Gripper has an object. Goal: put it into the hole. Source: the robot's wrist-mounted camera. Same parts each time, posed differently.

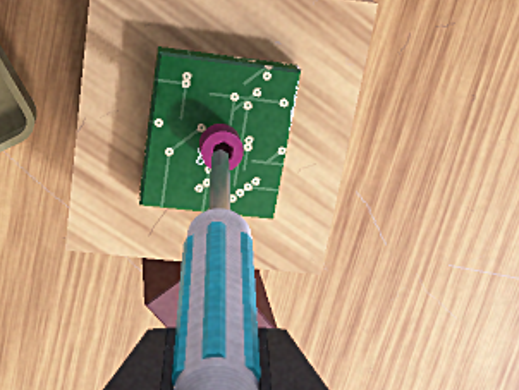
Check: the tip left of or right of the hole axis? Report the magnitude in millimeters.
0.9 mm left
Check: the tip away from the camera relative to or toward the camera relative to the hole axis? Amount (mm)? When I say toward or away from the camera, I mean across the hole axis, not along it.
0.9 mm toward
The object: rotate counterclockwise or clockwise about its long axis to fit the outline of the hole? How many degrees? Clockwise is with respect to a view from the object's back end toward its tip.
5.4 degrees clockwise
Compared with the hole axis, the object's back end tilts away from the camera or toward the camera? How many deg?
1.0 degrees away
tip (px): [220, 157]
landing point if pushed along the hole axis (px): [217, 149]
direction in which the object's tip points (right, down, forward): [0.00, -0.43, 0.90]
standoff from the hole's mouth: 5.9 mm

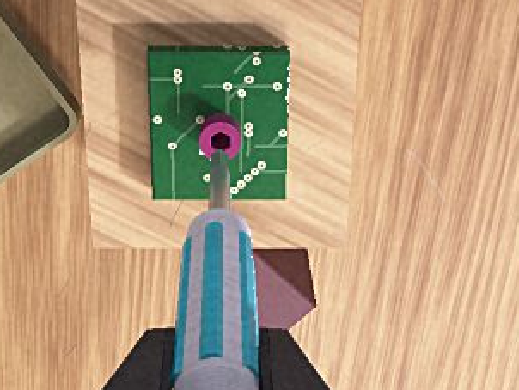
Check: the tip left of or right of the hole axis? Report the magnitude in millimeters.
0.0 mm
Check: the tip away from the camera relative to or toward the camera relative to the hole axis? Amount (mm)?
0.0 mm
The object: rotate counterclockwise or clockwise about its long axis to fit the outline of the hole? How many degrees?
0.0 degrees
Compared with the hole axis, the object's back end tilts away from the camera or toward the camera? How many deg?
0.0 degrees
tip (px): [219, 157]
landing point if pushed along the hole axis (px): [220, 142]
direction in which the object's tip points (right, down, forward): [0.00, -0.43, 0.90]
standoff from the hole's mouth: 10.2 mm

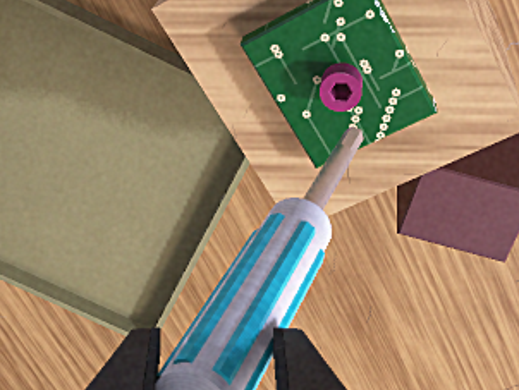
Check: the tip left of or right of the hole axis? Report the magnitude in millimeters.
4.1 mm right
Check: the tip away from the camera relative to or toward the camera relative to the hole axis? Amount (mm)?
1.1 mm away
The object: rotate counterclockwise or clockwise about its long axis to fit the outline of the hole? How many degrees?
16.2 degrees counterclockwise
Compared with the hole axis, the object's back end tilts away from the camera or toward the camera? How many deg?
0.9 degrees away
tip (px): [354, 134]
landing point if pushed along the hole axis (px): [357, 97]
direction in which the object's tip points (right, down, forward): [0.36, -0.49, 0.79]
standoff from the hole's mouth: 20.6 mm
